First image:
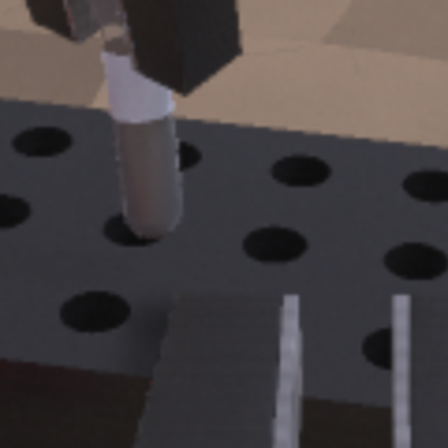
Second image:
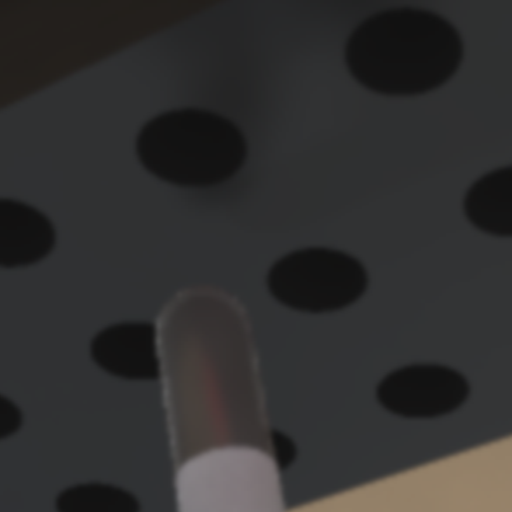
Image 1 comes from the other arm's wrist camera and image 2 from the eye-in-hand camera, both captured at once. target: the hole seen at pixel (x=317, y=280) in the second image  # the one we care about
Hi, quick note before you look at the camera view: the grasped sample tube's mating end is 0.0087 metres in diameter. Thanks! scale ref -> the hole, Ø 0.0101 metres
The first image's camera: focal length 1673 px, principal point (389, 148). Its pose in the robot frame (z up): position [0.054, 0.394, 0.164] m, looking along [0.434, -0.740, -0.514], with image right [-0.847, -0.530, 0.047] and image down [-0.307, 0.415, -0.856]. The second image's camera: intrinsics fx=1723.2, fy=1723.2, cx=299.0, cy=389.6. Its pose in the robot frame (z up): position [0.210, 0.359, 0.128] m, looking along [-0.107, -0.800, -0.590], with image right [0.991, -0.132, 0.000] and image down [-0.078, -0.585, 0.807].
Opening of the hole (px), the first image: (135, 228)
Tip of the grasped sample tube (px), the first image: (156, 235)
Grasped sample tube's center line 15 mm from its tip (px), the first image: (145, 141)
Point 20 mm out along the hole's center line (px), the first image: (131, 115)
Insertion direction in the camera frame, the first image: [-0.05, 0.86, 0.51]
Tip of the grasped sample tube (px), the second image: (198, 296)
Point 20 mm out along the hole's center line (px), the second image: (318, 448)
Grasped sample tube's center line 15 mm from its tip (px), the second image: (219, 429)
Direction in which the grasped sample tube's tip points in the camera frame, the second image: [-0.16, -0.82, 0.55]
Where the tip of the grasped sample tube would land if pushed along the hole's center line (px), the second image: (200, 240)
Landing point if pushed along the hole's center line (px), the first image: (157, 274)
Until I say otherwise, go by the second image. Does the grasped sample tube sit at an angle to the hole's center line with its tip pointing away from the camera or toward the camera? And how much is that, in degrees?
Toward, 1.8°
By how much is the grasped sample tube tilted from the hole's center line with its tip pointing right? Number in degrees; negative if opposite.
-9.1
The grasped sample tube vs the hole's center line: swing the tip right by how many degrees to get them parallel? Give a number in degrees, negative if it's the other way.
9.1
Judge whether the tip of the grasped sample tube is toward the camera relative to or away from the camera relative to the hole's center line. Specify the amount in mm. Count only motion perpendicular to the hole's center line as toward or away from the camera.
Toward, 6 mm
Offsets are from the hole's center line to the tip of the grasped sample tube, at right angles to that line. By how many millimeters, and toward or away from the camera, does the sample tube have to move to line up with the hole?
6 mm away from the camera.
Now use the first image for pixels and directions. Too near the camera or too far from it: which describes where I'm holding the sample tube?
Too near the camera.
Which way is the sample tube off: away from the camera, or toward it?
toward
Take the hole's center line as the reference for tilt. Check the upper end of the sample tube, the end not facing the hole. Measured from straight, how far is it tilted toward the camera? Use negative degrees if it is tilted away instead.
-8.1°
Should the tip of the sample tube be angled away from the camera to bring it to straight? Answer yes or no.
yes
